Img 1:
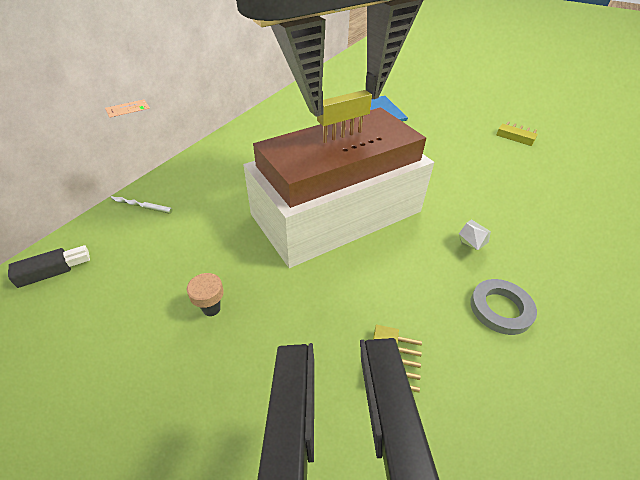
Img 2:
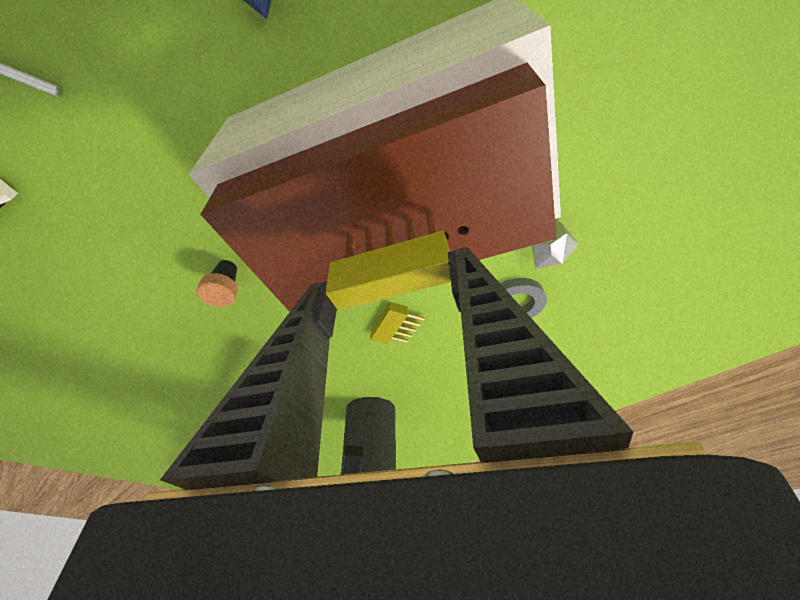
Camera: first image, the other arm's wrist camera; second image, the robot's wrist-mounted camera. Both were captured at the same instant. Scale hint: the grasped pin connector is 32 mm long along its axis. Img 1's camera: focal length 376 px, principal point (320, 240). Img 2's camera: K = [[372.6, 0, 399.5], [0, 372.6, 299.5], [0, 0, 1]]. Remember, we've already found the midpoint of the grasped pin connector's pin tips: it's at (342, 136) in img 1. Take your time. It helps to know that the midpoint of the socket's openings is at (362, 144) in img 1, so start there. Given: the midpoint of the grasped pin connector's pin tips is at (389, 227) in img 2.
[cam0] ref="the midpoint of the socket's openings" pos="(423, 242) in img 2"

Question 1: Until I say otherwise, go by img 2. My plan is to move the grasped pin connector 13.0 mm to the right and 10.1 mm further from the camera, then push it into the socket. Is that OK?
Yes. It's already straight, so go ahead.
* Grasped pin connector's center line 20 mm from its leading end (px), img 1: (344, 112)
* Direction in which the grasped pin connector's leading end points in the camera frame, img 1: [-0.02, 0.70, 0.71]
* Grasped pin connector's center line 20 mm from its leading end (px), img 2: (389, 263)
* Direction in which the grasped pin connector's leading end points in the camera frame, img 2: [-0.02, -0.74, 0.67]
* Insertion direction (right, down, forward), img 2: [-0.02, -0.74, 0.67]
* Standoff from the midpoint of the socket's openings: 2.2 mm
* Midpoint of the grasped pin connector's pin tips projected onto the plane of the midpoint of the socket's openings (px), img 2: (389, 224)
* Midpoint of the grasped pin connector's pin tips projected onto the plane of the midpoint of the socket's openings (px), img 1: (342, 139)
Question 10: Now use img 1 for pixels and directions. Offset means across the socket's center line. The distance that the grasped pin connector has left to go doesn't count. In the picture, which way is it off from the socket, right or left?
left
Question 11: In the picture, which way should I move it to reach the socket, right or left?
right
